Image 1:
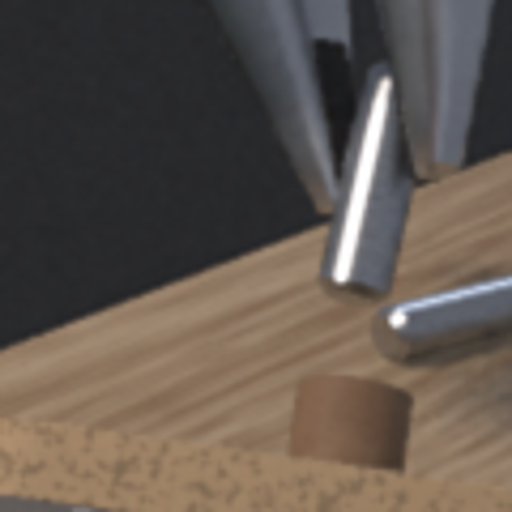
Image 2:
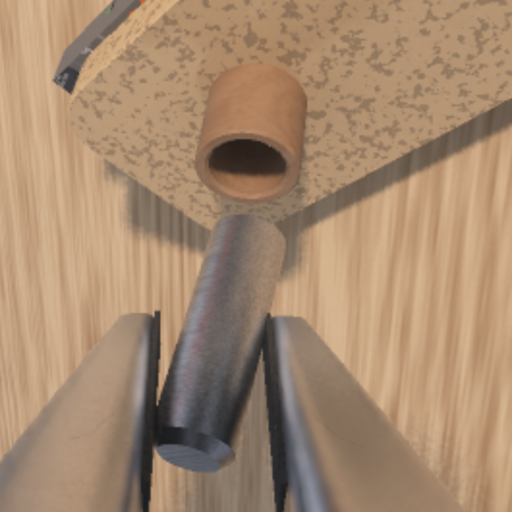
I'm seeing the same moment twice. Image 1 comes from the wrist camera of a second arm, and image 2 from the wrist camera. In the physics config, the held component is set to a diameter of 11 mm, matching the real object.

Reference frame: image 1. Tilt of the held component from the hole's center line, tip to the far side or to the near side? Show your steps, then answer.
Tip at (351, 299)
20 mm back along its center line: (380, 169)
If it were straight, that would be at (369, 170)
The difference has a component of 3.2 px to the near side
At about 2.28 px/mm, that's 3.2 / 2.28 = 1.4 mm
Its rear end leans asin(1.4 / 20) = 4° that way, so its tip points to the far side
So: Far side
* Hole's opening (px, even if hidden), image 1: (355, 390)
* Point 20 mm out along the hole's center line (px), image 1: (374, 258)
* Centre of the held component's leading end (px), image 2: (250, 231)
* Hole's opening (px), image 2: (246, 170)
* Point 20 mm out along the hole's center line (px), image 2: (231, 272)
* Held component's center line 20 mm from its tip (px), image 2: (218, 348)
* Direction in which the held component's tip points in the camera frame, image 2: [0.26, -0.79, 0.55]
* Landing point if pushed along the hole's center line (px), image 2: (260, 164)
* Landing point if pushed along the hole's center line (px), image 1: (338, 388)
